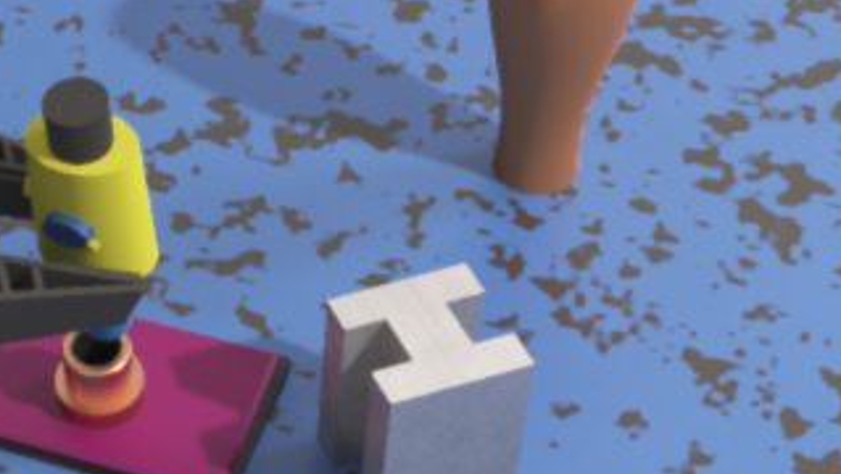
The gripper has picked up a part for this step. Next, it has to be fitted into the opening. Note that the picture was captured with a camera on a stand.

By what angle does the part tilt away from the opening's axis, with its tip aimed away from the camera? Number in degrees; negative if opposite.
-1
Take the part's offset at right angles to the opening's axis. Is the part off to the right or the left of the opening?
It's off to the right.
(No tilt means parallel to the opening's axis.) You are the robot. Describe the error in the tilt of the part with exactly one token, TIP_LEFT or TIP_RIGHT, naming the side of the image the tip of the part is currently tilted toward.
TIP_RIGHT
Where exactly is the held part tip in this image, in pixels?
x=108, y=323
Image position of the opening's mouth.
x=96, y=346
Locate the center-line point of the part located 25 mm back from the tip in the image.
x=96, y=242
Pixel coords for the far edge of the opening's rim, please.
x=94, y=327
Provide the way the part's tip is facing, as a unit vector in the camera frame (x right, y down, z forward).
[0.13, 0.61, 0.78]
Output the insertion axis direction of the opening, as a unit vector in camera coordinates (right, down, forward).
[0.10, 0.61, 0.79]
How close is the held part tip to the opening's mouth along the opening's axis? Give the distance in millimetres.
9.0 mm
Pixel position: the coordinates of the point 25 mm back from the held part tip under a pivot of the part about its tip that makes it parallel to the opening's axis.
x=100, y=242
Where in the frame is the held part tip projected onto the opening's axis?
x=93, y=318
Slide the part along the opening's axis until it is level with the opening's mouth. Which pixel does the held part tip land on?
x=110, y=350
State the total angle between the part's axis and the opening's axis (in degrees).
2
